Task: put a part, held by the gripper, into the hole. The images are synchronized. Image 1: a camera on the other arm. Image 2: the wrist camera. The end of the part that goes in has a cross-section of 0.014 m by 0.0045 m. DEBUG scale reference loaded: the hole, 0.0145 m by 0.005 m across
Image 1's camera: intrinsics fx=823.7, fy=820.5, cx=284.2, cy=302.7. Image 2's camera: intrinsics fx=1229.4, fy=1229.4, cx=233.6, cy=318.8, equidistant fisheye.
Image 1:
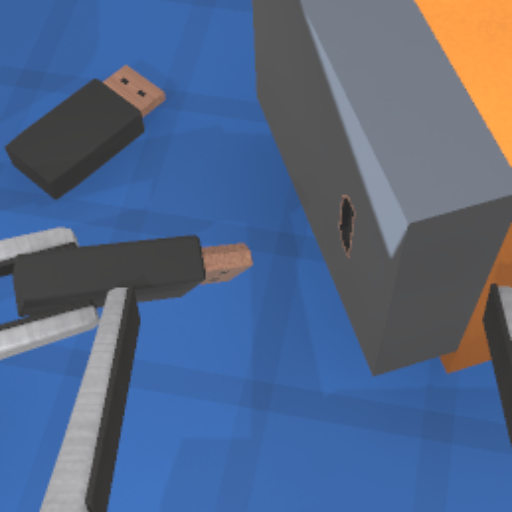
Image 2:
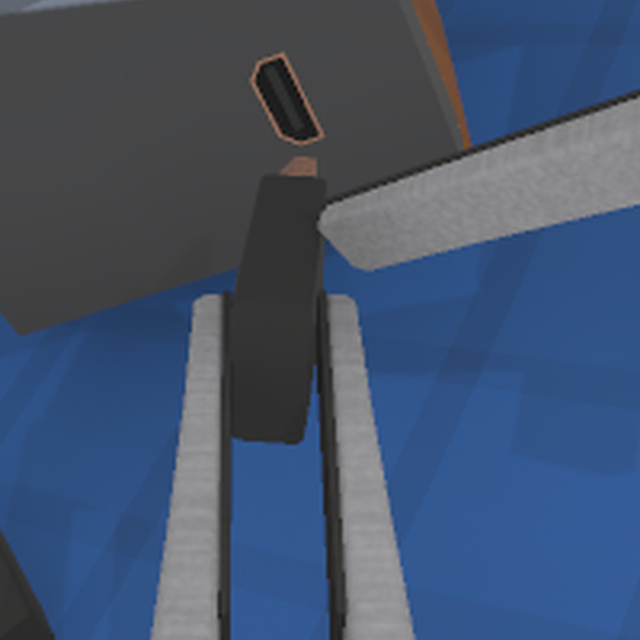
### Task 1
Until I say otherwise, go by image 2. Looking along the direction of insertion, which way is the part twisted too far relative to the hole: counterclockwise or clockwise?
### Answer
clockwise
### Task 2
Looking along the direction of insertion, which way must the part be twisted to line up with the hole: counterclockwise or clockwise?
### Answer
counterclockwise
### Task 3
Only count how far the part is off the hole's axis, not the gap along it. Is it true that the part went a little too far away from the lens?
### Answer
Yes
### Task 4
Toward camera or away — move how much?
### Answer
2 mm toward the camera.
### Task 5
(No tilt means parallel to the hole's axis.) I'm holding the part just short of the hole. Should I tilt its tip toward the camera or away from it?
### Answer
Toward the camera.
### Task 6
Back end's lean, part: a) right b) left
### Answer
b
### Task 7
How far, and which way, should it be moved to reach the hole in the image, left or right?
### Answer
1 mm left
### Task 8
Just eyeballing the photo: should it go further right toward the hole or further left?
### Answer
It should go further left.
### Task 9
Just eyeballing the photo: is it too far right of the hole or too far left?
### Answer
It's too far right.
